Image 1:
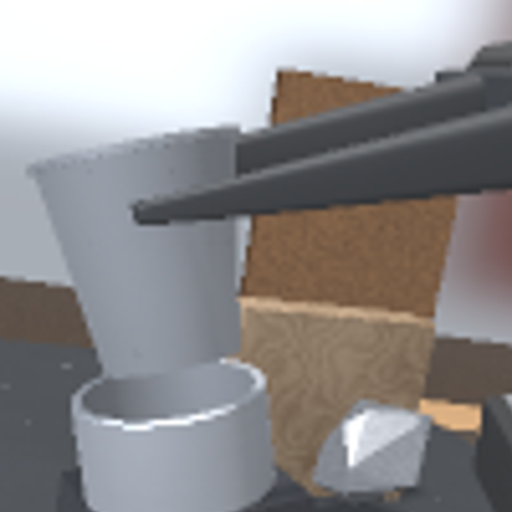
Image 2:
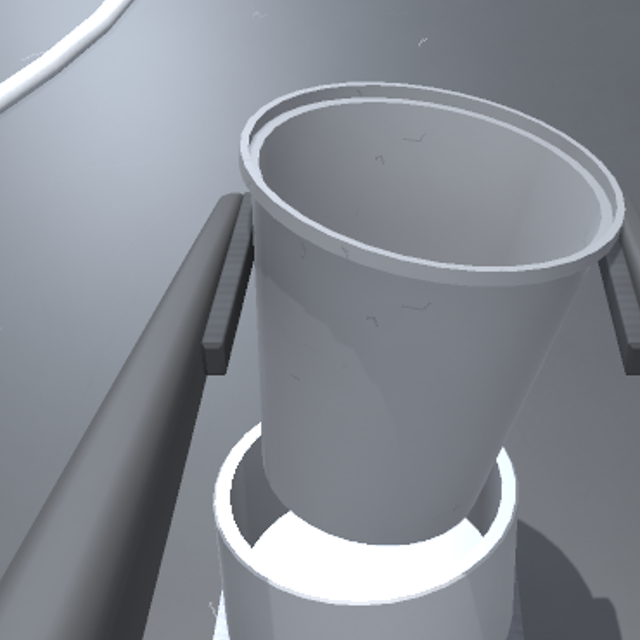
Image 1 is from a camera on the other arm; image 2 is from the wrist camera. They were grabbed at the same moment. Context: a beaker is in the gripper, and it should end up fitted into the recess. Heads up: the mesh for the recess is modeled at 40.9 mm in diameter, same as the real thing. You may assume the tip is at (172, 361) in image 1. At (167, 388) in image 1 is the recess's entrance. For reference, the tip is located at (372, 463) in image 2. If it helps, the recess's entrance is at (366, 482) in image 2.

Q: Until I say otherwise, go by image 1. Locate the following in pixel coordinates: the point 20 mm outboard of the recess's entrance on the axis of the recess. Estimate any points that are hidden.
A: (157, 306)

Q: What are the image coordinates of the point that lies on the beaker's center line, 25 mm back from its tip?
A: (152, 256)

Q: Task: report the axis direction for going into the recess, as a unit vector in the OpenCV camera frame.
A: [0.12, 0.95, 0.29]

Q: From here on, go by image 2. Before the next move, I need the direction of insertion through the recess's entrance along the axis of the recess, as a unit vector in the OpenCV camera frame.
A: [0.00, 0.88, 0.47]

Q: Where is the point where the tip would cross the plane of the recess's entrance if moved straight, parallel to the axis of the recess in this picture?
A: (373, 493)

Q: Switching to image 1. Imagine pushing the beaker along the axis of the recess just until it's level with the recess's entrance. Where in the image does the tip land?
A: (175, 385)

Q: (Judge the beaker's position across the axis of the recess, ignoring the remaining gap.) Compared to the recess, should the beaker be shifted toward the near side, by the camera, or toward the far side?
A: Toward the near side, 1.7 mm.

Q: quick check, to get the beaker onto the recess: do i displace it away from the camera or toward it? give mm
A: toward the camera, 1.7 mm

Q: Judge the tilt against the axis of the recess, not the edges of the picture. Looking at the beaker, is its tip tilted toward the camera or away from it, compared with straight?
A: toward

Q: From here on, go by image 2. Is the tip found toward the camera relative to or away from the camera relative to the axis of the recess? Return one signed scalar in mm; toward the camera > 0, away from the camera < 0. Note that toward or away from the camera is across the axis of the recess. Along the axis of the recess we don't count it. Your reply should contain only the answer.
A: 2.4

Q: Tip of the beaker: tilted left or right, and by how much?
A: Left by 10.4°

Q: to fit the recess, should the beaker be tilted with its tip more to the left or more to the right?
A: right
